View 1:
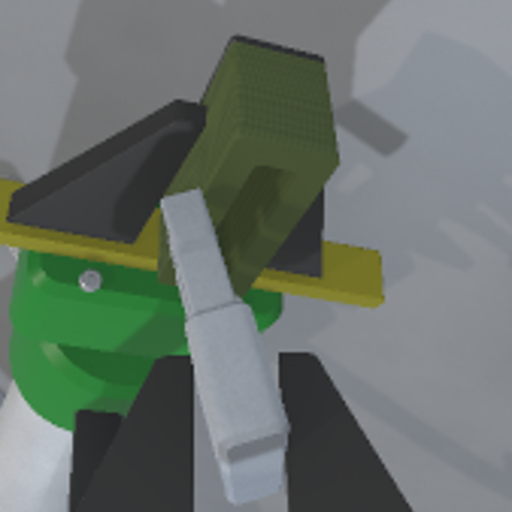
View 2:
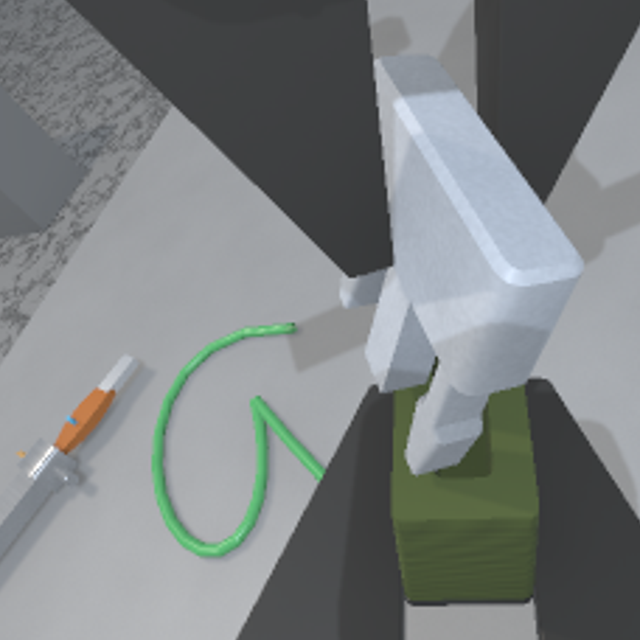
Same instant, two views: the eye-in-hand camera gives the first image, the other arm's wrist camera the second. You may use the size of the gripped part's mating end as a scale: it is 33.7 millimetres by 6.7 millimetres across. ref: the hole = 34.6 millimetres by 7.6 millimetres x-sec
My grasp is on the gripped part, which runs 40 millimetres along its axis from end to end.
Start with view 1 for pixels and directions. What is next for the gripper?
Tilt the gripped part's rear end 14.7 degrees left and 5.6 degrees towards the camera, pivoting on its leading end. Turn it 23.0 degrees clockwise, as seen from its rear end. Move the gripped part 9.3 mm right and 0.5 mm away from the camera. Then guide it straight in.
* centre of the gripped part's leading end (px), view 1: [187, 238]
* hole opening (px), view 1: [240, 227]
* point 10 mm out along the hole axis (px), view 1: [242, 275]
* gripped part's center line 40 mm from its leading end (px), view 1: [256, 471]
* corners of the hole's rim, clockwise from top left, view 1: [256, 163], [300, 172], [227, 280], [189, 273]
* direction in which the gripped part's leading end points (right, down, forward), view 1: [-0.26, -0.78, 0.57]
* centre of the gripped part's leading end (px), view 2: [394, 370]
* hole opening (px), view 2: [458, 363]
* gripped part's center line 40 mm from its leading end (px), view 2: [465, 146]
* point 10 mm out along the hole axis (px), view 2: [456, 317]
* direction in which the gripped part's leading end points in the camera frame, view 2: [-0.20, 0.77, 0.60]
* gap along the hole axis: 2.6 mm
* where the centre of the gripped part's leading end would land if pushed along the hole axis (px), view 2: [395, 381]
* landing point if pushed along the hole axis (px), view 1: [187, 226]
